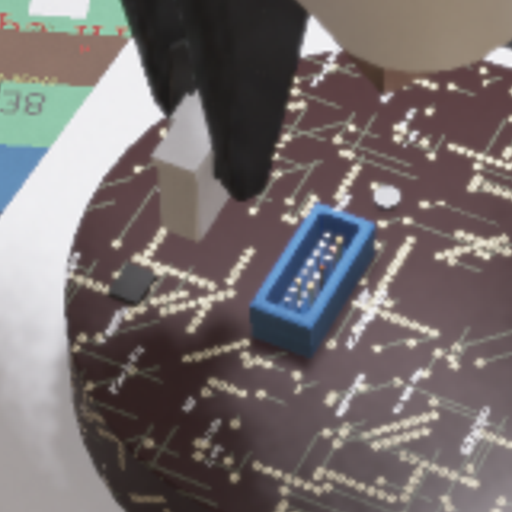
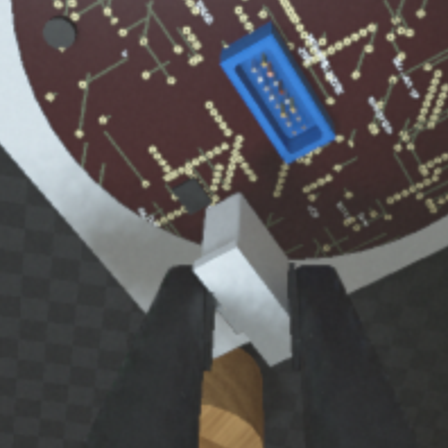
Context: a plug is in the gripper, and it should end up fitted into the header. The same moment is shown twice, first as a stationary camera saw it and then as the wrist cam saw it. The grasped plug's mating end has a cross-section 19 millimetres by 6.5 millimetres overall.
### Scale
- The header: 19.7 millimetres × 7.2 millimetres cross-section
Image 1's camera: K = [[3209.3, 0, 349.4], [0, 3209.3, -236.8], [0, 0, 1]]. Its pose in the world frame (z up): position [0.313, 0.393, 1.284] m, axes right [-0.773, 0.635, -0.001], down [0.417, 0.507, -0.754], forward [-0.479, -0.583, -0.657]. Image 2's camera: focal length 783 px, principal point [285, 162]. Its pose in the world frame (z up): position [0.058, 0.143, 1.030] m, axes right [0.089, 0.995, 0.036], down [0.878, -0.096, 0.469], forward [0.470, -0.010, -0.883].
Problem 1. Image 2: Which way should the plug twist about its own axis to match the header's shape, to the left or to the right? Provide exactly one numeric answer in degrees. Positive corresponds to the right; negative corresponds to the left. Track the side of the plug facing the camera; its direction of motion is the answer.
0

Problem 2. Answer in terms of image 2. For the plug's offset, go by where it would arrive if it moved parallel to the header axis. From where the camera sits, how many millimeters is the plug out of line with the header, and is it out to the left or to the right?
5.1 mm, to the left

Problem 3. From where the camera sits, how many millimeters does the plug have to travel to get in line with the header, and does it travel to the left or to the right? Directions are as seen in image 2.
5.1 mm, to the right

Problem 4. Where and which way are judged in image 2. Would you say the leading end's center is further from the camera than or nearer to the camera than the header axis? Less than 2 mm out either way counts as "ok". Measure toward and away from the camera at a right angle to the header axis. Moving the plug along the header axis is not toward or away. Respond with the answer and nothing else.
further

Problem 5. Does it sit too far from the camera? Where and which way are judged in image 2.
Yes.

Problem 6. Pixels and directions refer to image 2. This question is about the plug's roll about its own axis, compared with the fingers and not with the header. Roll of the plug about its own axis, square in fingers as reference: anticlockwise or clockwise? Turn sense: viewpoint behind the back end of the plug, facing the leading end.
anticlockwise
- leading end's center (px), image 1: [209, 191]
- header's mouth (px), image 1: [313, 262]
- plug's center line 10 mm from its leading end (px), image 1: [207, 146]
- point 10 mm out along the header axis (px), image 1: [312, 219]
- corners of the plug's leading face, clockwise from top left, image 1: [218, 141], [257, 155], [199, 243], [159, 229]
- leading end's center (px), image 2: [254, 244]
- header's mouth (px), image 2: [279, 103]
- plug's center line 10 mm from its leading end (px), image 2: [254, 281]
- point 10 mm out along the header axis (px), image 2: [281, 127]
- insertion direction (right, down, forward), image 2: [-0.04, -0.47, 0.88]
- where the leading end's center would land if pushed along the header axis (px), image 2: [253, 178]
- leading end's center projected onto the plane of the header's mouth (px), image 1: [213, 285]
